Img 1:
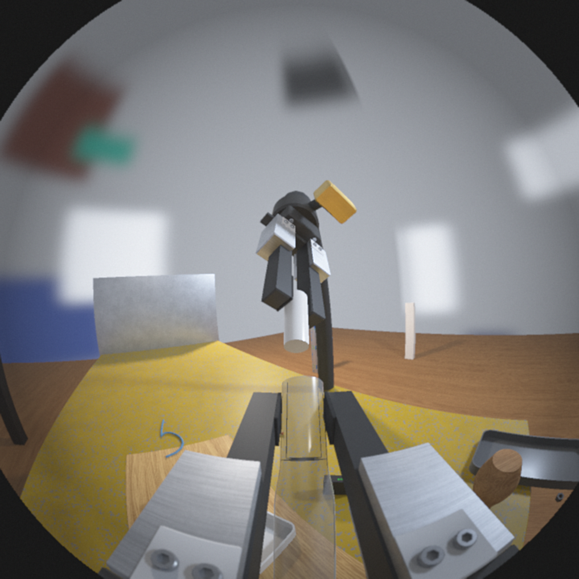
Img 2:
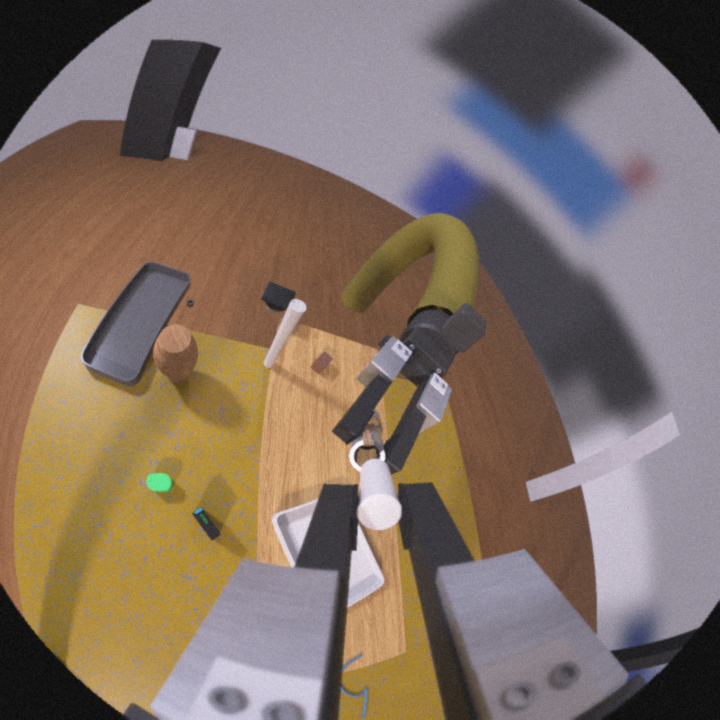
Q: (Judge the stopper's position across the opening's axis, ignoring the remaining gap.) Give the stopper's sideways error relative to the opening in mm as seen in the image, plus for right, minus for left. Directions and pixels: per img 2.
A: +4.2 mm
